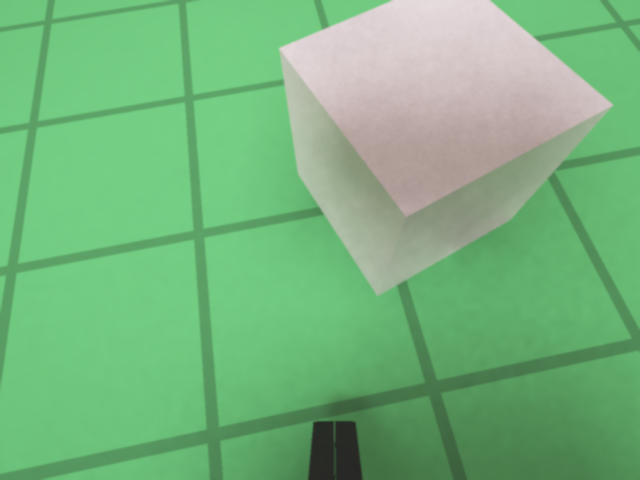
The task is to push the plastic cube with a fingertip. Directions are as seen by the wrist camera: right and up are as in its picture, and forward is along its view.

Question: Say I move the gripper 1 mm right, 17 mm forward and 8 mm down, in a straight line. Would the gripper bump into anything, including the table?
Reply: Yes

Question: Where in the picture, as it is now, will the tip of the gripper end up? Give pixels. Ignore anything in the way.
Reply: (334, 431)

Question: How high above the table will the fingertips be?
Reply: -11 mm
